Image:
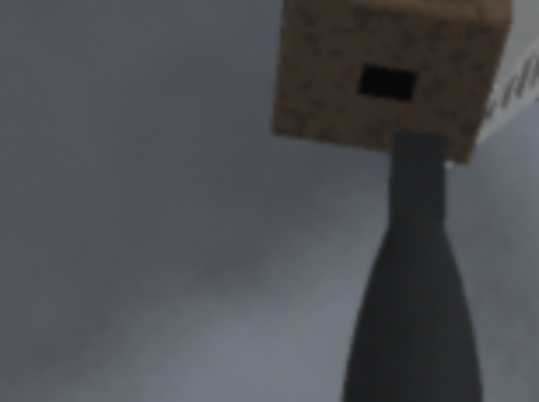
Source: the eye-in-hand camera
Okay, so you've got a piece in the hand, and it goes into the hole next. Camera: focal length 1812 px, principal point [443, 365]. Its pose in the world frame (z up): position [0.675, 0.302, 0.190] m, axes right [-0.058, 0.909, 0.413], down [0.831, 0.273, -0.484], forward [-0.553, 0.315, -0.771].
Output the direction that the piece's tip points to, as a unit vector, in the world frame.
[-0.99, 0.00, -0.13]
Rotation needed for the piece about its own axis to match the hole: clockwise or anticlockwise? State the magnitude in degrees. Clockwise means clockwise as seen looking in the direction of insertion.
clockwise, 5°
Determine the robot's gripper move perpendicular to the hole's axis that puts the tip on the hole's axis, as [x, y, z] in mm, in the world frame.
[-0.3, -3.7, 2.1]
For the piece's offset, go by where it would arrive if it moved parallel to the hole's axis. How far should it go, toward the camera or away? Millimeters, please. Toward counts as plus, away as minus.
+3 mm
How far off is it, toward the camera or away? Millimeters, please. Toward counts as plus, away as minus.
-3 mm
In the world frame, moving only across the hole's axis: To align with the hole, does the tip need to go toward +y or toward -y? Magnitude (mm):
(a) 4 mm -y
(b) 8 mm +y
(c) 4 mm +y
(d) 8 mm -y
a
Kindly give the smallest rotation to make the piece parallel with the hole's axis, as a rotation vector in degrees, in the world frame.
[0, 0, 0]
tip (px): [417, 145]
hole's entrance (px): [387, 83]
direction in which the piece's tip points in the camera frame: [0.00, -0.76, 0.65]
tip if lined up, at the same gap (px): [386, 112]
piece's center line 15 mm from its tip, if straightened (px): [415, 279]
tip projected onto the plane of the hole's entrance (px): [418, 115]
